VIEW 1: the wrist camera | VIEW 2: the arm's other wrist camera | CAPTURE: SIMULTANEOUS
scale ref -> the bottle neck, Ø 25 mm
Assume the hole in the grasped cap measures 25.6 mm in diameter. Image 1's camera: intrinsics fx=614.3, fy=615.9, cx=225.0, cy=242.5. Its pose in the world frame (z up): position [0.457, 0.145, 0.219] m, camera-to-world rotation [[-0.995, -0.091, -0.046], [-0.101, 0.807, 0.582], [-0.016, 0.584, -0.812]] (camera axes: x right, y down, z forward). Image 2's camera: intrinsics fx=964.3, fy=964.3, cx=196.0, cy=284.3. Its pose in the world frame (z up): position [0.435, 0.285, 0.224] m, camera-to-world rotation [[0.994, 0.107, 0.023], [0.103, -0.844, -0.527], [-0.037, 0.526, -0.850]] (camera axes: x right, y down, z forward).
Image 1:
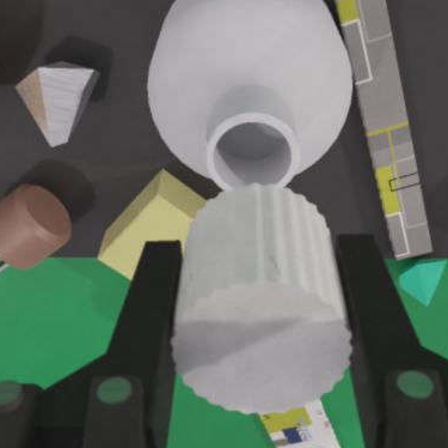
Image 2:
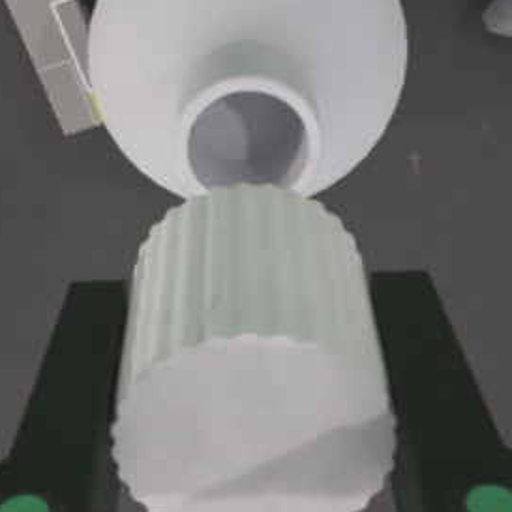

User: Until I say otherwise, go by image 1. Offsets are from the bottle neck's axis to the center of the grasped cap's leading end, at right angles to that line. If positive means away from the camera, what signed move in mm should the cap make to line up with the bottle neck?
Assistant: +1 mm
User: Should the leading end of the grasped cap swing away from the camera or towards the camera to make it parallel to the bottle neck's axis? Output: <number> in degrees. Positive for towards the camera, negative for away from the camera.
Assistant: 2
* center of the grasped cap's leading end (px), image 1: (257, 247)
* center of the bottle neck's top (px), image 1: (252, 158)
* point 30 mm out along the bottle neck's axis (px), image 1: (254, 222)
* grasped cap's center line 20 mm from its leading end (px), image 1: (259, 310)
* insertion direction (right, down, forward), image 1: [0.02, -0.58, 0.81]
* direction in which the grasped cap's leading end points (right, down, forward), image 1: [0.03, -0.56, 0.83]
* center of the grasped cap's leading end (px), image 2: (248, 284)
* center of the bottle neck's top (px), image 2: (248, 149)
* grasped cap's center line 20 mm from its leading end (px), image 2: (251, 381)
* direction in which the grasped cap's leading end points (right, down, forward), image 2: [0.03, -0.56, 0.83]
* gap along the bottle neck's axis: 41 mm
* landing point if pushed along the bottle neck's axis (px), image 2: (245, 155)
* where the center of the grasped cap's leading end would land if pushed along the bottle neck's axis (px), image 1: (253, 154)
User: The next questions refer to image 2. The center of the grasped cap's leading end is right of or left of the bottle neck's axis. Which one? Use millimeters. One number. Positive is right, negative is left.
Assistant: 0
